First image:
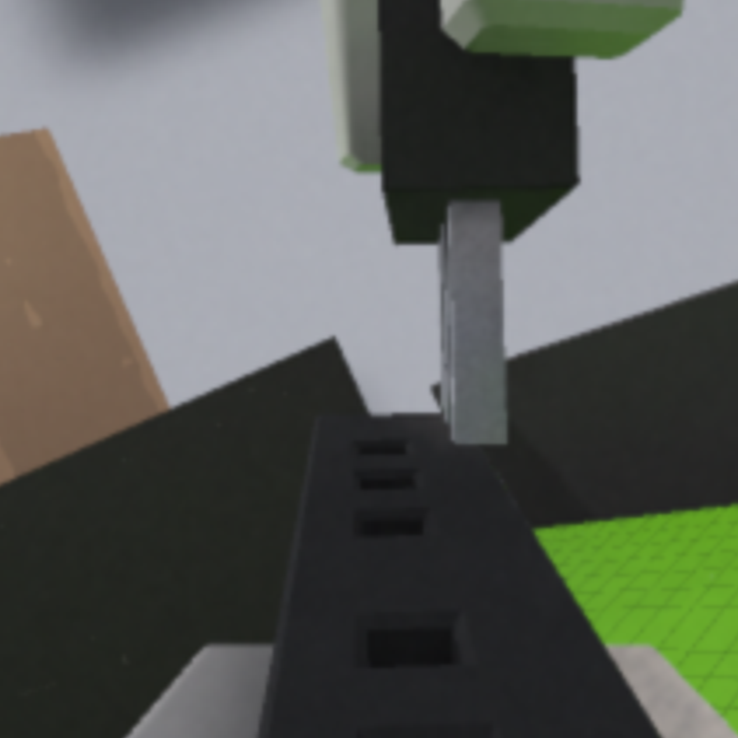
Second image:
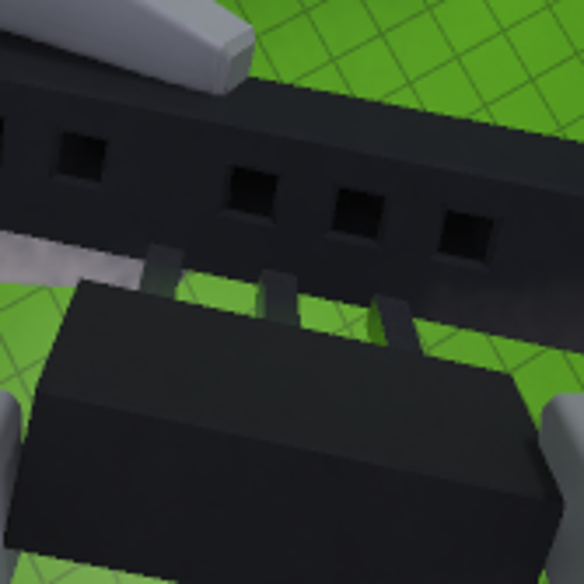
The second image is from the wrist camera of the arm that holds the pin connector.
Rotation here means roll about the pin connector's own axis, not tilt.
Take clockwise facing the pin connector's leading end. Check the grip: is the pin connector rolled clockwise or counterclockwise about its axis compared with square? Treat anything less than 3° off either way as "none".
counterclockwise
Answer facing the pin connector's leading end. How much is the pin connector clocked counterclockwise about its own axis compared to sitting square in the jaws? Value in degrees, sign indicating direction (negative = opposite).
13
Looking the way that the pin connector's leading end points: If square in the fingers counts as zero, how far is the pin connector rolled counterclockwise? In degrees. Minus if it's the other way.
-13
